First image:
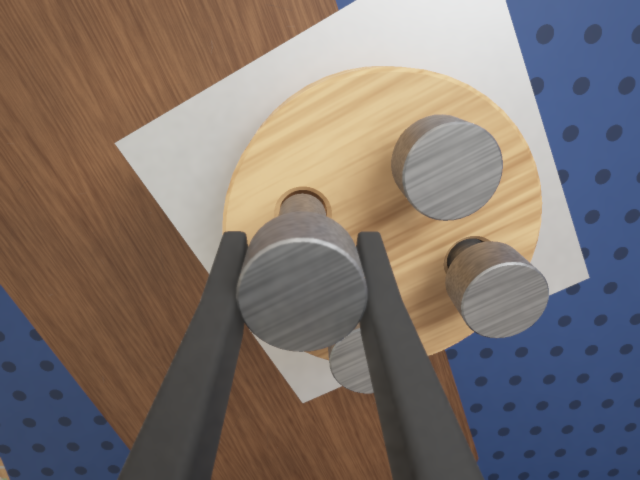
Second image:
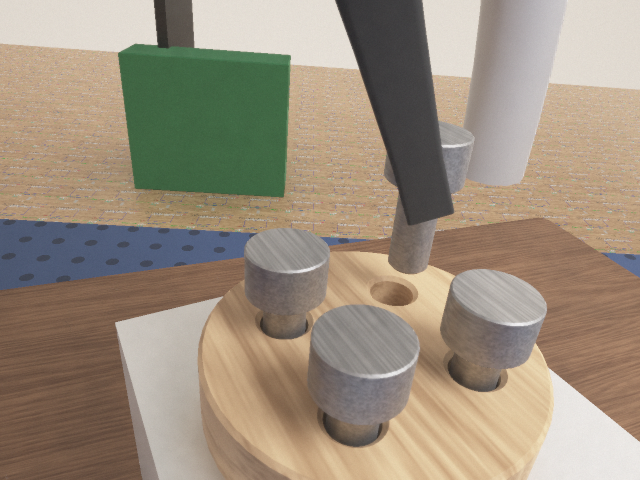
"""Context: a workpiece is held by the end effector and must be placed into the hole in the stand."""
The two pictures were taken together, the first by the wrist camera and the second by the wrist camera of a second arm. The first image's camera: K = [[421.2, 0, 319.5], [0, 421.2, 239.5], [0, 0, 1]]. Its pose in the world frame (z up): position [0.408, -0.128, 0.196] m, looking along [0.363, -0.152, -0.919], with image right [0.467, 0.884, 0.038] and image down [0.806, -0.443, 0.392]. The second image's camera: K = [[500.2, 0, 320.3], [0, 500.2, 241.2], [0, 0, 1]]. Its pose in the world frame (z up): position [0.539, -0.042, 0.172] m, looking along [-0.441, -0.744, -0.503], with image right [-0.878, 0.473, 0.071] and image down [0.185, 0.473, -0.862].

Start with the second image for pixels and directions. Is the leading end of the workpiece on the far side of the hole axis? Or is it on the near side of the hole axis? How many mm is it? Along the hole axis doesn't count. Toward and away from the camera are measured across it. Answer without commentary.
1.0 mm to the far side
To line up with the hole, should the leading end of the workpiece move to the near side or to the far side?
Near side
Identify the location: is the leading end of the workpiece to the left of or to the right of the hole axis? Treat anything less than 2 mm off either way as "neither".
Right
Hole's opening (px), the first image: (303, 214)
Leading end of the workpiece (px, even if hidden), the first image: (302, 214)
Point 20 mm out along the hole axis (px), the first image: (303, 240)
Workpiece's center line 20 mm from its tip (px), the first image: (302, 243)
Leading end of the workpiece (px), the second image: (407, 265)
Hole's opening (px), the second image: (392, 290)
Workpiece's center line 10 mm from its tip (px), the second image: (411, 239)
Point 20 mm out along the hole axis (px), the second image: (401, 239)
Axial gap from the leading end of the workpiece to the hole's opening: 10.1 mm
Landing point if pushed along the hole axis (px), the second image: (402, 290)
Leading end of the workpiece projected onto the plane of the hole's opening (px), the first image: (302, 203)
